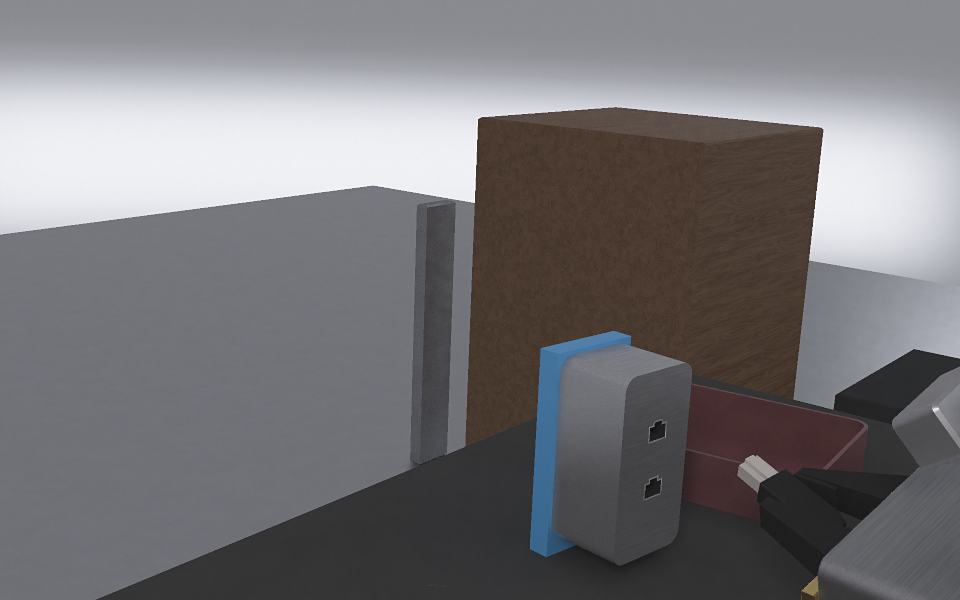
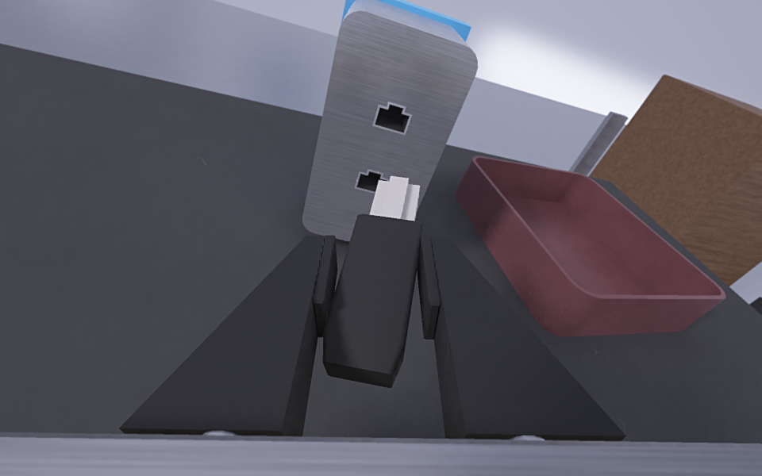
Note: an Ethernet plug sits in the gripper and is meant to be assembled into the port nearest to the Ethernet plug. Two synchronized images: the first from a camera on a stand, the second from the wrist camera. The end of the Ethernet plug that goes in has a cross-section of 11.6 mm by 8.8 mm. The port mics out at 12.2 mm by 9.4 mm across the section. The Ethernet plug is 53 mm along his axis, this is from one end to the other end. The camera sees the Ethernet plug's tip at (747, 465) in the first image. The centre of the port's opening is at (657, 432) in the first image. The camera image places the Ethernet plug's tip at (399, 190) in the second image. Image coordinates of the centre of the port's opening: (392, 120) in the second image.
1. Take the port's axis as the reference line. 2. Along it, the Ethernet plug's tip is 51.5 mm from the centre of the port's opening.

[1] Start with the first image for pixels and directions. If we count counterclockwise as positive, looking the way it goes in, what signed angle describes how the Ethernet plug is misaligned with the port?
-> 15°

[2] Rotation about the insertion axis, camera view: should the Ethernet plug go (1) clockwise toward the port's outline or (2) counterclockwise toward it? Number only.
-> 1

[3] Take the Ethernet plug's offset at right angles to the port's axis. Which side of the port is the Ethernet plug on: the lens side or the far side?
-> the far side

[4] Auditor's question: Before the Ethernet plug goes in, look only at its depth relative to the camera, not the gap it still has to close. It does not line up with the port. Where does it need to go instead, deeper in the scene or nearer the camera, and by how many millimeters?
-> Nearer the camera, 1.5 mm

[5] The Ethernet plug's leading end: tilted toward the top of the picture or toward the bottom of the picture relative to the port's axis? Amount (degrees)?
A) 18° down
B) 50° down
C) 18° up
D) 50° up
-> C
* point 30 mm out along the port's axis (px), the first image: (707, 450)
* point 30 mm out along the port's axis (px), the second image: (393, 154)
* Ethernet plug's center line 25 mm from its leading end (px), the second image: (383, 262)
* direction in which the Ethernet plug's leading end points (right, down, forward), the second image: [0.19, -0.79, 0.59]
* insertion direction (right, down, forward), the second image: [0.01, -0.62, 0.78]
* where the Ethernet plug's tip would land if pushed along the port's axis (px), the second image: (394, 122)
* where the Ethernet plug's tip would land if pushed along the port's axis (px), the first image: (659, 433)
